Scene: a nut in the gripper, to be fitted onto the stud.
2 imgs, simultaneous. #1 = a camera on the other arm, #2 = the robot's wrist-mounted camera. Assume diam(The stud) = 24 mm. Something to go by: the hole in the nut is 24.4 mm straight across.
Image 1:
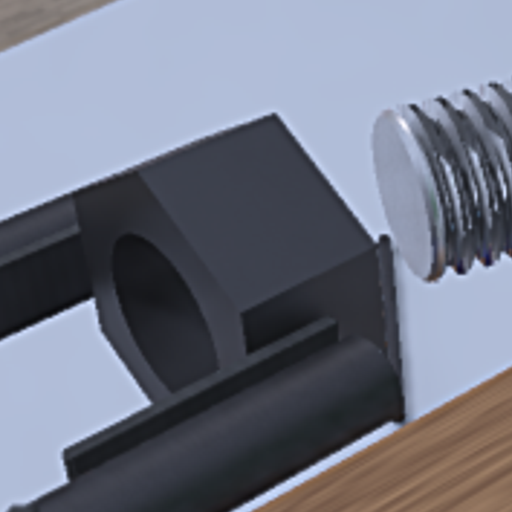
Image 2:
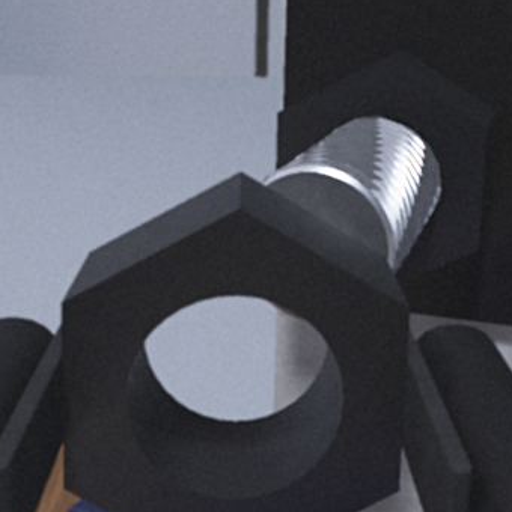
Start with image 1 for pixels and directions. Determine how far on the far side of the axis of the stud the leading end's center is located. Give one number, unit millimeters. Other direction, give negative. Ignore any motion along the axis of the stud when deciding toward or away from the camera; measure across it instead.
10.3
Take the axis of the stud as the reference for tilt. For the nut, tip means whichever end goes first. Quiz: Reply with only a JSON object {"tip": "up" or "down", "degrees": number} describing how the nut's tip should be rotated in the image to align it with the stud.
{"tip": "down", "degrees": 9}
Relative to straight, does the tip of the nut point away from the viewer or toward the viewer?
away
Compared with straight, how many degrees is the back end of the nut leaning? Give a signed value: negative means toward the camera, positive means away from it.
-17°
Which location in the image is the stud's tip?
(401, 198)
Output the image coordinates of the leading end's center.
(295, 259)
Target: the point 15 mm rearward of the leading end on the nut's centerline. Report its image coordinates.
(200, 305)
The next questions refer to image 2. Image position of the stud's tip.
(312, 246)
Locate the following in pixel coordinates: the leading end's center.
(237, 334)
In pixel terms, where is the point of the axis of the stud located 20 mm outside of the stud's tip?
(269, 291)
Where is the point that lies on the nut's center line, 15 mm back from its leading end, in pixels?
(235, 380)
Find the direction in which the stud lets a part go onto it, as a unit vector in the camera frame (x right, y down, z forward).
[0.28, -0.21, 0.94]
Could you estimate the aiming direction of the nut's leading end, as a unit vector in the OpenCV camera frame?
[-0.05, -0.20, 0.98]
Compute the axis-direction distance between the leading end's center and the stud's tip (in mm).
13.5
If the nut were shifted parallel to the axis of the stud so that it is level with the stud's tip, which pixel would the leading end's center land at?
(268, 301)
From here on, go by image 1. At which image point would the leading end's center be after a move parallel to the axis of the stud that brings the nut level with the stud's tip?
(391, 233)
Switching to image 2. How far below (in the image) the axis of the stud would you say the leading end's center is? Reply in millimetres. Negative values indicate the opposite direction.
8.8
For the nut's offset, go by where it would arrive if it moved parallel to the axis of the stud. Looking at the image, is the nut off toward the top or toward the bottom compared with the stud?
It's off toward the bottom of the image.
